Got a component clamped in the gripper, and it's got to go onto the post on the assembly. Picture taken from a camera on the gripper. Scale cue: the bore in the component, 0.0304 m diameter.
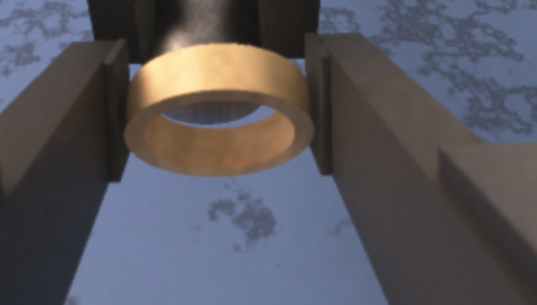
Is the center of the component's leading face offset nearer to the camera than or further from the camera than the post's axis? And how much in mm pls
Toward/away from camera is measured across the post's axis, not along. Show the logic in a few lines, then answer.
Leading end at (218, 94), post at (208, 97)
Gap along the axis ≈ 2.5 mm
Pushed straight on, it lands at (218, 84)
Its miss has a component of 12.4 px nearer to the camera
Scale that way ≈ 2.36 px/mm
Offset = 12.4 / 2.36 = 5.3 mm
So: Nearer, 5.3 mm
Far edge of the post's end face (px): (209, 124)
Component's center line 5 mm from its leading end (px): (219, 115)
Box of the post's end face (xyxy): [150, 65, 265, 124]
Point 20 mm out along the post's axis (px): (209, 185)
